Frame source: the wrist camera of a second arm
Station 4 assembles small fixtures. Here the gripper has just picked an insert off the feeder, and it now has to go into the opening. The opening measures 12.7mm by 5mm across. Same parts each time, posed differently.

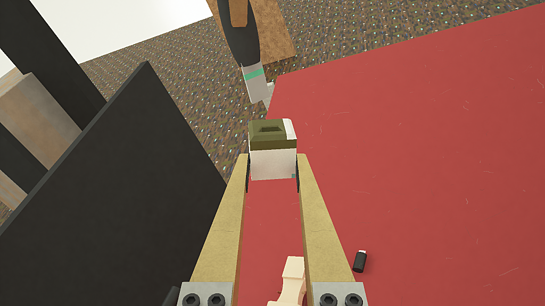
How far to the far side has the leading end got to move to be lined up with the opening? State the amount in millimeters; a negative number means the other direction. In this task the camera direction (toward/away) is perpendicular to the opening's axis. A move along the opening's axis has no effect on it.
1.8
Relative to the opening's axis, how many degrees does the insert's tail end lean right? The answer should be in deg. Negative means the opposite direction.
-13
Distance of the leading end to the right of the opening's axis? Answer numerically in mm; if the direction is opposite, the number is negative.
-5.3
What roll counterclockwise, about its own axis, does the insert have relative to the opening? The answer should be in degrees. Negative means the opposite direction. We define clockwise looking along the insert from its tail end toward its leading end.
31
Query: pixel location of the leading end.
[259, 100]
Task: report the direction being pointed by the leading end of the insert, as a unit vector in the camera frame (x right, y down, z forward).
[0.24, 0.88, 0.41]

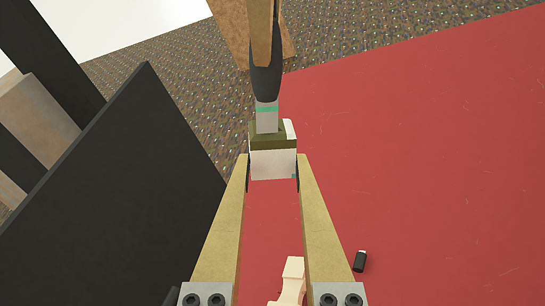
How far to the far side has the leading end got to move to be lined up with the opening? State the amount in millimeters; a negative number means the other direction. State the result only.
5.7
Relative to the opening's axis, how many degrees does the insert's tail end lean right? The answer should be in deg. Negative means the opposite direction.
0
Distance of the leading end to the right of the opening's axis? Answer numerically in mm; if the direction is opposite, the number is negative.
-1.9
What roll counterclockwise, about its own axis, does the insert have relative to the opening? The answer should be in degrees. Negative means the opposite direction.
2
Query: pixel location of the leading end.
[266, 131]
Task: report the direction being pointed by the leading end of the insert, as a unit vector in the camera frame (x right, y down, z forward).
[0.00, 0.84, 0.54]

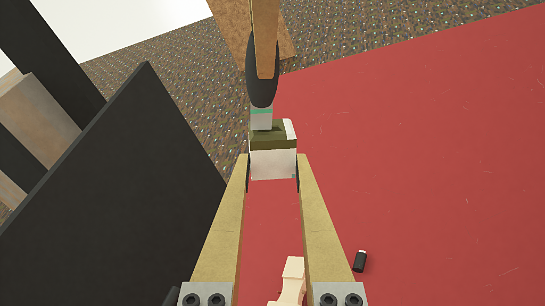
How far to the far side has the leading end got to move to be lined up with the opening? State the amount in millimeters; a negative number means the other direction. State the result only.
0.3
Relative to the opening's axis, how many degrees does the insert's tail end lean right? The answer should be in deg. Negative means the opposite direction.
2
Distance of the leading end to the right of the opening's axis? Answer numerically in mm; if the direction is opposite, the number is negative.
-5.0
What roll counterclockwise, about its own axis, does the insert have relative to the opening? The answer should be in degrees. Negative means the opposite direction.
0
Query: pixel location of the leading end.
[260, 127]
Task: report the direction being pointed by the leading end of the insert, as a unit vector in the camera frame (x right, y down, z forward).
[-0.04, 0.64, 0.77]
